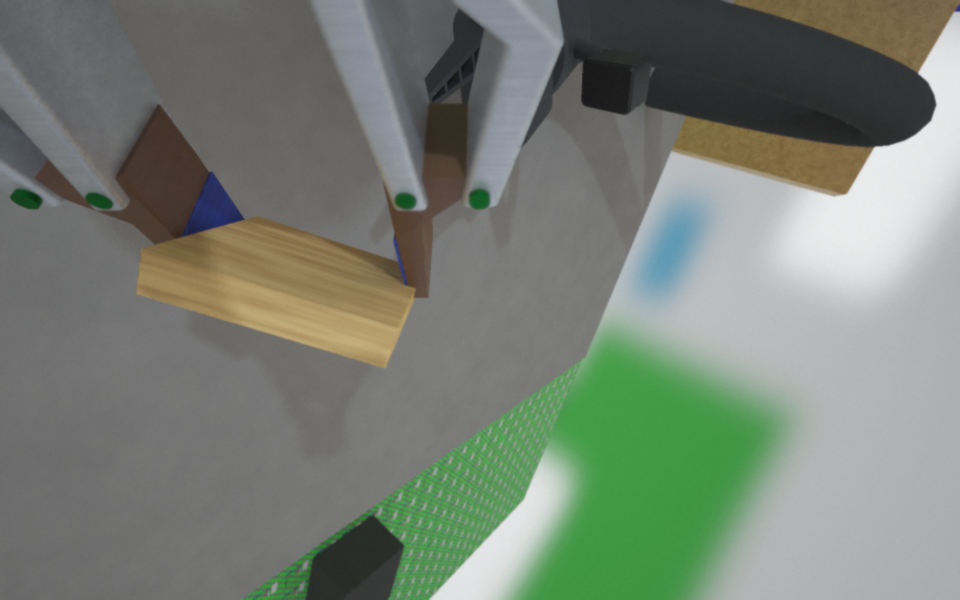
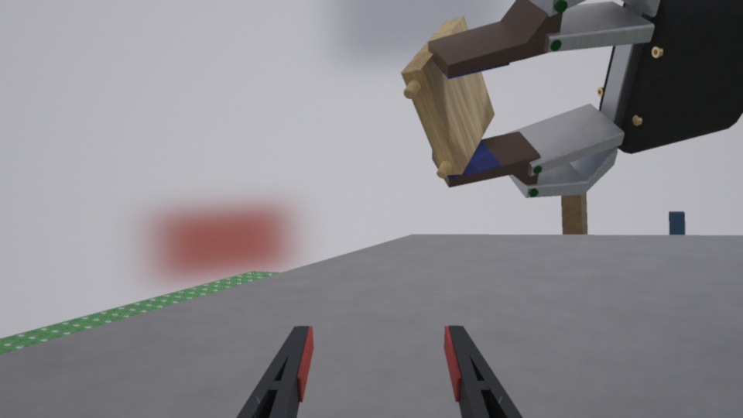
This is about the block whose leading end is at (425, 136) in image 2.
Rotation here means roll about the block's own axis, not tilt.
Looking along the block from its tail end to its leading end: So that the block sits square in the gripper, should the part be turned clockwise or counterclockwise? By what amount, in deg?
counterclockwise, 19°
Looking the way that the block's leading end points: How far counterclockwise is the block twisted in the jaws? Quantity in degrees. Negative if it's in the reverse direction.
-19
